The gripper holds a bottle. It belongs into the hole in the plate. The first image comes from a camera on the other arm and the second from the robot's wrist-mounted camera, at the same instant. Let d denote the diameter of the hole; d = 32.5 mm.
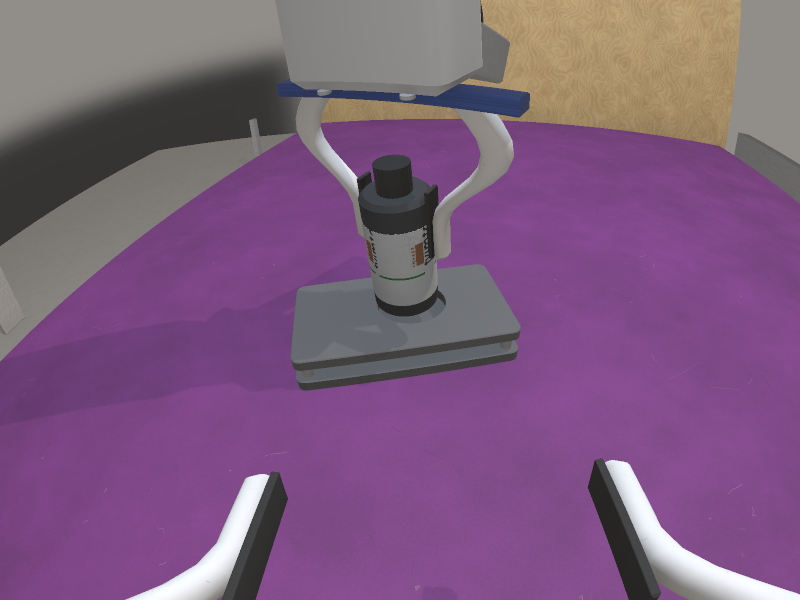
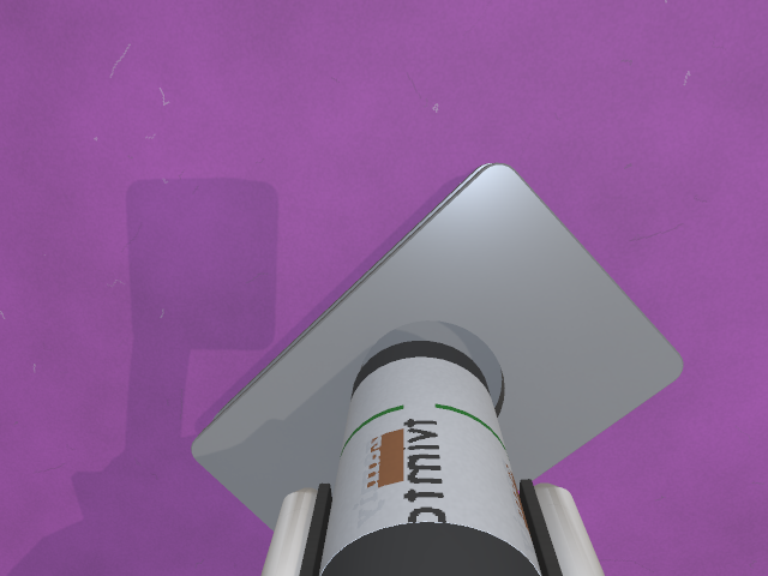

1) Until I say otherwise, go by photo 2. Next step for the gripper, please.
Tilt the bottle's back end 3.5° to the left and 7.9° nearer to the camera, pivoting on its leading end. Move the bottle 0.23 cm to the right. Then push it straight in.
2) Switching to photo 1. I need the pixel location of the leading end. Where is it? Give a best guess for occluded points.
(407, 297)
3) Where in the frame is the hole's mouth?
(411, 302)
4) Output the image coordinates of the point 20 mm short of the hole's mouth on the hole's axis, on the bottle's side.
(409, 265)
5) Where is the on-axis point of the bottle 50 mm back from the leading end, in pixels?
(396, 205)
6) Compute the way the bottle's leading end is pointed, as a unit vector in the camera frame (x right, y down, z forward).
[0.09, 0.72, 0.69]
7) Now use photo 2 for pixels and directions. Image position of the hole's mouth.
(430, 389)
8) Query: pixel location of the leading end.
(419, 395)
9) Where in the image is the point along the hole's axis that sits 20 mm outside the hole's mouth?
(429, 440)
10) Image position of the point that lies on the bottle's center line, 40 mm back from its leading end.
(427, 563)
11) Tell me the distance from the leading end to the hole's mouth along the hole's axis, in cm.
0.23 cm
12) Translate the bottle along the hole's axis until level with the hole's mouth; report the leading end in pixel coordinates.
(420, 390)
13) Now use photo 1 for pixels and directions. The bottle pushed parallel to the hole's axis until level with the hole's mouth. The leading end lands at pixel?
(407, 301)
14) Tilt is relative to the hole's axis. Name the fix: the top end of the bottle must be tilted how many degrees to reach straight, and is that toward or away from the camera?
8.3 degrees away from the camera
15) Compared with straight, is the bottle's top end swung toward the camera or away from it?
The top end is swung toward the camera.
